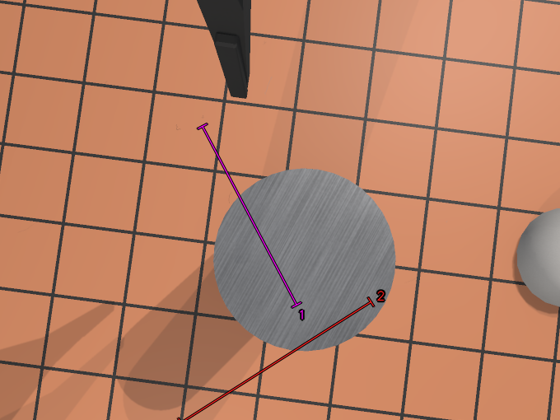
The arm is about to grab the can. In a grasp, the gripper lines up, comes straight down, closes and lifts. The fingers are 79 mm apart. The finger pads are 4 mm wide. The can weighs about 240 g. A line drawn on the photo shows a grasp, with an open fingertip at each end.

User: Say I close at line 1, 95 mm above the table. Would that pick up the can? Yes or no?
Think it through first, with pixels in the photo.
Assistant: Open fingertips: (202, 126) and (296, 304)
Way in: a finger hits the can at (309, 329).
Answer: No
